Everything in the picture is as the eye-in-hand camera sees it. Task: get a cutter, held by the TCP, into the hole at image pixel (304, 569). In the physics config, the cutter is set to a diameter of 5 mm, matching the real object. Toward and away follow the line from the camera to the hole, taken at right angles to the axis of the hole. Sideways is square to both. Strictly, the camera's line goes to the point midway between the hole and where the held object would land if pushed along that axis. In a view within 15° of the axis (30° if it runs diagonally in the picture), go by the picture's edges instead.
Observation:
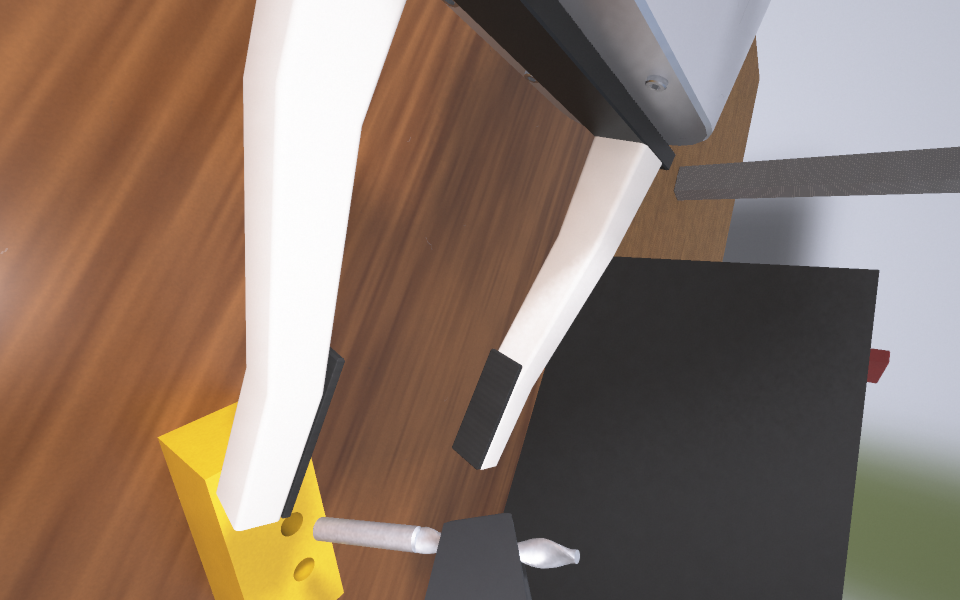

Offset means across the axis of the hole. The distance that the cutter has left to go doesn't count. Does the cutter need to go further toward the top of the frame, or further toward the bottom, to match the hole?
Further toward the bottom
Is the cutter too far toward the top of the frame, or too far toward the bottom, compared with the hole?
Too far toward the top
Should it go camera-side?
No.
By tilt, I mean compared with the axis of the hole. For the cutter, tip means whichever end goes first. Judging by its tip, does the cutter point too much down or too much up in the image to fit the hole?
down
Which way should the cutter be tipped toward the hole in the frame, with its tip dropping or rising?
rising
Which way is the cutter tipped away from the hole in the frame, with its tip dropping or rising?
dropping
